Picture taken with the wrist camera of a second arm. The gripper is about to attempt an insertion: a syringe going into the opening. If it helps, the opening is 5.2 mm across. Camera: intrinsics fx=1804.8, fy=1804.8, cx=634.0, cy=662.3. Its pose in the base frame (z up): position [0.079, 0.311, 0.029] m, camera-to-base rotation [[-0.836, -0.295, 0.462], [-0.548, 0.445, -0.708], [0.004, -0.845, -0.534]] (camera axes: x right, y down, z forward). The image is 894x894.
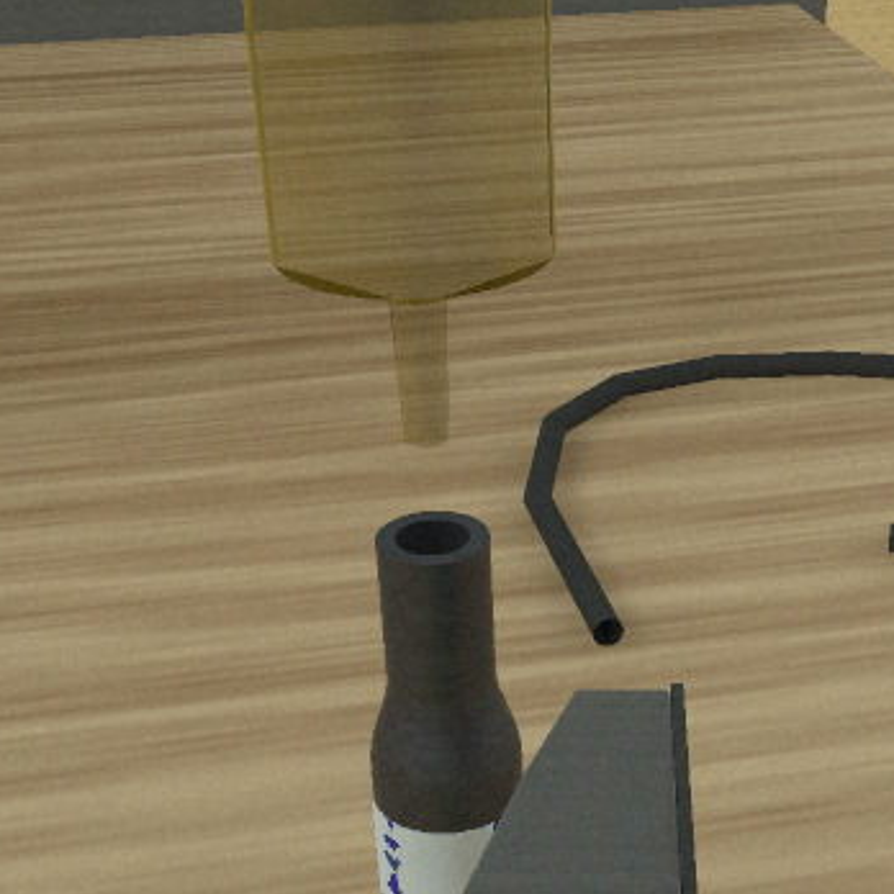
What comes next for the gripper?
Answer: It's lined up and straight, so slide it straight in.
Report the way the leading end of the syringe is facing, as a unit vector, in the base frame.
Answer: [0.00, 0.00, -1.00]
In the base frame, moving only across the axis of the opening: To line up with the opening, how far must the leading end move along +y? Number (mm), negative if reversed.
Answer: 0.0
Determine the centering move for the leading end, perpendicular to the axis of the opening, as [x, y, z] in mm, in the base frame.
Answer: [0.0, 0.0, 0.0]
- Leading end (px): (426, 438)
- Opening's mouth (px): (432, 537)
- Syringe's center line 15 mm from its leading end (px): (412, 216)
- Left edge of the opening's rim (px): (394, 539)
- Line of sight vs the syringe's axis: 65°
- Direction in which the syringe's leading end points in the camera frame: [0.00, 0.85, 0.53]
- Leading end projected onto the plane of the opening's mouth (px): (432, 537)
